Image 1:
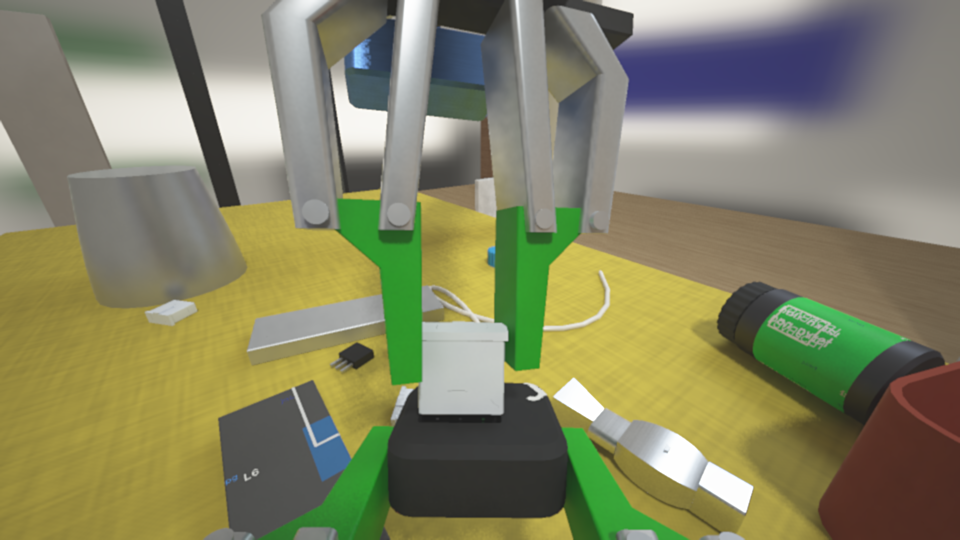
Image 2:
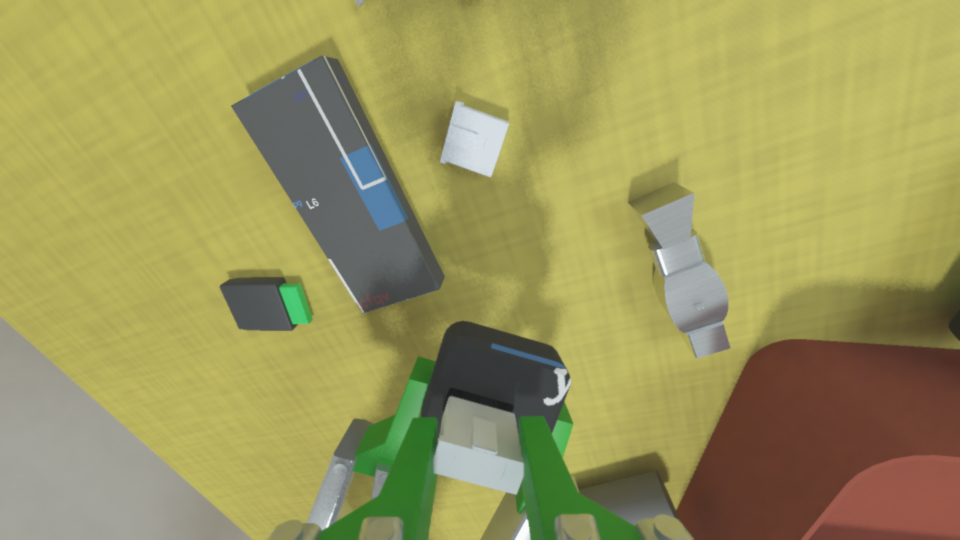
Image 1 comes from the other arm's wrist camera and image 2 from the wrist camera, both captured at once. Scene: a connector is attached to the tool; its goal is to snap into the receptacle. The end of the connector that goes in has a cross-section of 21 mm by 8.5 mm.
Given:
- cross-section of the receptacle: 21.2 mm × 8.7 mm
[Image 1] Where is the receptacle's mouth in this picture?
(460, 413)
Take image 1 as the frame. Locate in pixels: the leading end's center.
(461, 406)
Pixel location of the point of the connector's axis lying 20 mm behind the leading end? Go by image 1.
(462, 330)
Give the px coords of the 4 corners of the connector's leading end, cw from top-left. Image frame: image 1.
(423, 398), (501, 398), (503, 415), (418, 414)
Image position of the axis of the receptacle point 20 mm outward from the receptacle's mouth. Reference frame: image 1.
(460, 339)
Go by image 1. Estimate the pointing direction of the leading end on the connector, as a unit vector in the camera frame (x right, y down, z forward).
[-0.01, 0.99, 0.11]
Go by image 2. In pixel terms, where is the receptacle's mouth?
(478, 408)
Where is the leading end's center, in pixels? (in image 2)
(478, 416)
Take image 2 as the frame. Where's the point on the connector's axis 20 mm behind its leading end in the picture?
(478, 465)
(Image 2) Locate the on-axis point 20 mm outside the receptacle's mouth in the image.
(478, 453)
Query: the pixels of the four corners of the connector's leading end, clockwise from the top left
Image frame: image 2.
(449, 395), (515, 413), (507, 437), (441, 419)
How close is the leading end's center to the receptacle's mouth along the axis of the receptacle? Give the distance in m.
0.0026 m
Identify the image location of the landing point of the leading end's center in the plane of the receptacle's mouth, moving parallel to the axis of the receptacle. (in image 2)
(478, 411)
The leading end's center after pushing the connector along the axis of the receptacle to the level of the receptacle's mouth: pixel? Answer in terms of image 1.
(461, 415)
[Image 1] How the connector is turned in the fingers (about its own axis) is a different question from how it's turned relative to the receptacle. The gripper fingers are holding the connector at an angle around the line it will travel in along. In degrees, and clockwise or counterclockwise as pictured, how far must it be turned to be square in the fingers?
17 degrees, counterclockwise
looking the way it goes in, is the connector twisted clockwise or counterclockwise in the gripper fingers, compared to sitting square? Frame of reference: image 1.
clockwise
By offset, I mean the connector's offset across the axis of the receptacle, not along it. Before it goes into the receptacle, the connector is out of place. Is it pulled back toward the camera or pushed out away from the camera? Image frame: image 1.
Pulled back
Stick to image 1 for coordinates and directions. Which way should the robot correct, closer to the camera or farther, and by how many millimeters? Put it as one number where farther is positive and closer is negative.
+1.1 mm
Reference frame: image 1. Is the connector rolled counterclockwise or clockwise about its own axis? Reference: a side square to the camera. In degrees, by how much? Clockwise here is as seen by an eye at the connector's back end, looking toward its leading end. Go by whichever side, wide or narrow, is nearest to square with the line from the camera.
clockwise, 3°
